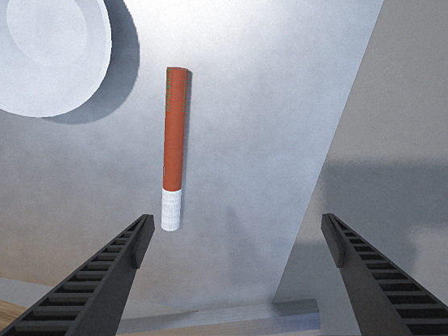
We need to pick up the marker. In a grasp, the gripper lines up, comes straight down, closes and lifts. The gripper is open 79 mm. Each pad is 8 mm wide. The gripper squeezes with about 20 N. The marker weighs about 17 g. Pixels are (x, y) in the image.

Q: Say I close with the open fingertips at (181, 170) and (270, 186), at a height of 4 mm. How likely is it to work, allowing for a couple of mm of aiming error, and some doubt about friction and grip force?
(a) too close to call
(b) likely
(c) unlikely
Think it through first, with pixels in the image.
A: Way in: a finger hits the marker at (172, 179).
Answer: c
